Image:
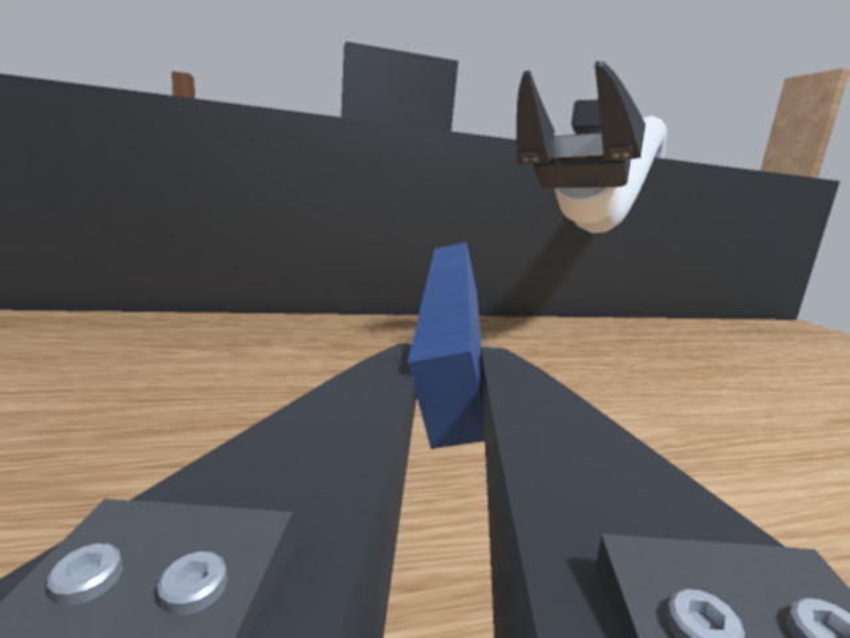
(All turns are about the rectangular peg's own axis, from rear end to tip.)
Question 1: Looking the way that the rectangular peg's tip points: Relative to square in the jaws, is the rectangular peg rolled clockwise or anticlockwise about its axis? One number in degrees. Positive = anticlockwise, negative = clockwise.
14

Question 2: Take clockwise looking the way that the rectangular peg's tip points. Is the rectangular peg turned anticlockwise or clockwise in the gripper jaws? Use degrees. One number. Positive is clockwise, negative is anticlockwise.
-14

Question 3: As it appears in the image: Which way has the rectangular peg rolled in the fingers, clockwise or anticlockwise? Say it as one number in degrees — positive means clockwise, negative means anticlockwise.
-14

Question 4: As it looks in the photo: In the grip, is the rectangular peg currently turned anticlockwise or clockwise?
anticlockwise
